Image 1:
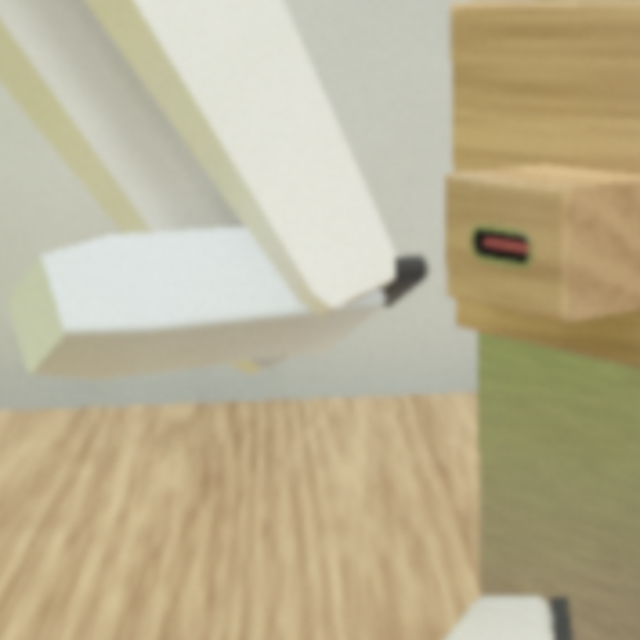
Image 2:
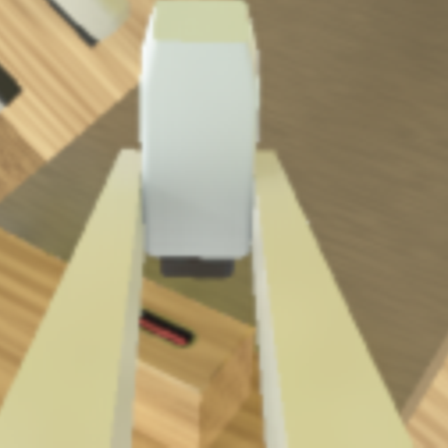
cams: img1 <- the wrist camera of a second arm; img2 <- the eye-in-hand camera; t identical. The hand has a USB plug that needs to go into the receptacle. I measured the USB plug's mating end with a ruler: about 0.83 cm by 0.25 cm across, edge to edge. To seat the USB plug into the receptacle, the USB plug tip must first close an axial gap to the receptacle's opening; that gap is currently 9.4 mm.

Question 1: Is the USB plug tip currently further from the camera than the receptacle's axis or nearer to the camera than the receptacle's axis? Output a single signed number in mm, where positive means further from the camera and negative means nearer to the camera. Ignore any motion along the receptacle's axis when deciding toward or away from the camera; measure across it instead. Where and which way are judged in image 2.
+0.8
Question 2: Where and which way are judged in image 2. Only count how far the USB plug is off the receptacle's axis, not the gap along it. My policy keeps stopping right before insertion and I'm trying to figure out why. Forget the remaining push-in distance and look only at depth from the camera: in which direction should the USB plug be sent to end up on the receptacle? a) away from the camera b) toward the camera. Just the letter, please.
b
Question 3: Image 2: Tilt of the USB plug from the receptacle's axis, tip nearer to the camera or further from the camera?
further
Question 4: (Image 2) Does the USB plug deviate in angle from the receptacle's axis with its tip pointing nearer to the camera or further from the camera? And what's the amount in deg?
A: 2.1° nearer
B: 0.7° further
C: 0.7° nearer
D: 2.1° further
D
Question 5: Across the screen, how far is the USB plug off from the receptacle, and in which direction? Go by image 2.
3.9 mm to the right
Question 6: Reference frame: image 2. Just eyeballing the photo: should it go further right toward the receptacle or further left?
It should go further left.
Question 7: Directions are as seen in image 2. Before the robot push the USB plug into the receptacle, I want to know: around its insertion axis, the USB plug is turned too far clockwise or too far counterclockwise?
Too far counterclockwise
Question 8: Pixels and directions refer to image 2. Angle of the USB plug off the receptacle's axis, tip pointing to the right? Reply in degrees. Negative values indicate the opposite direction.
+0.7
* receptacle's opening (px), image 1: (501, 245)
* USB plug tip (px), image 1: (405, 281)
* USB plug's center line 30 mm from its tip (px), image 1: (111, 308)
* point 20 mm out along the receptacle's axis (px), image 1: (328, 268)
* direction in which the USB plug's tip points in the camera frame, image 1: [0.76, -0.18, 0.62]
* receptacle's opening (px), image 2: (160, 327)
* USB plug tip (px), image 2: (196, 271)
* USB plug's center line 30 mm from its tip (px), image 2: (199, 72)
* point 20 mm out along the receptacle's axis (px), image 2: (162, 209)
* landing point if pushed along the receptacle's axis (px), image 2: (194, 323)
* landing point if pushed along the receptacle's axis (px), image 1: (481, 270)
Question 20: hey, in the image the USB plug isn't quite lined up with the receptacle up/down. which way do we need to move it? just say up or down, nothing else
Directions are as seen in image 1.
up
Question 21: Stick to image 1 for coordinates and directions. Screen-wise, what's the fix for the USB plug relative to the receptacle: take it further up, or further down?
Take it further up on the screen.
